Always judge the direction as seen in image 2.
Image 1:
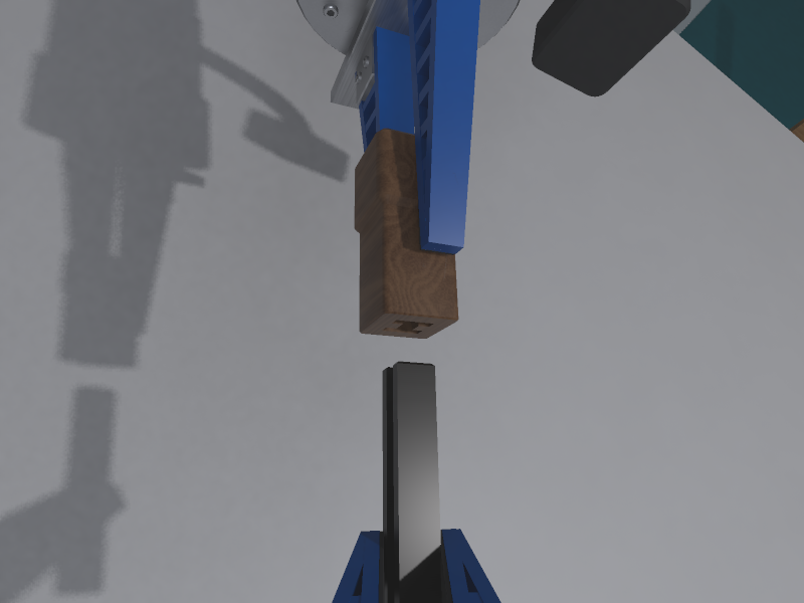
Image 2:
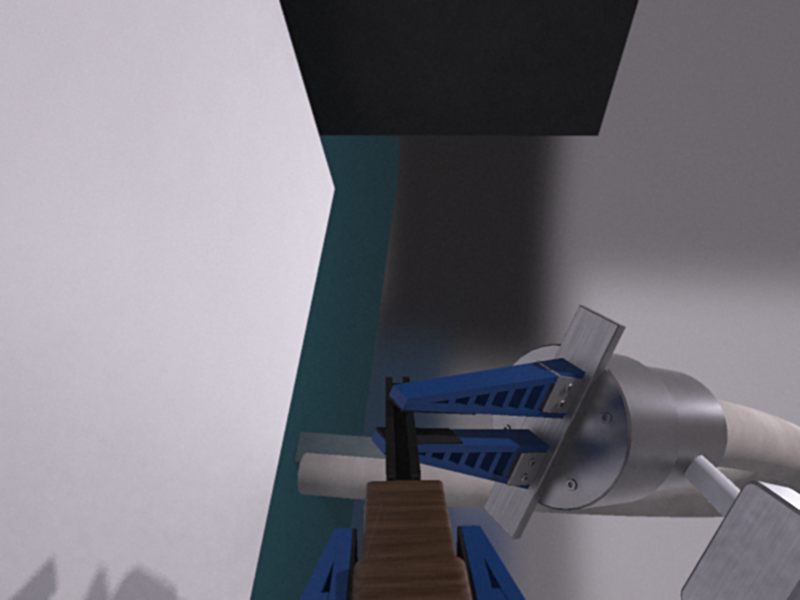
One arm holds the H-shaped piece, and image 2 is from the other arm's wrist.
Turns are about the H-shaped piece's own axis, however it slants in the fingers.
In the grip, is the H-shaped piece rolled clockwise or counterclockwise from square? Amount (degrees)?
counterclockwise, 21°
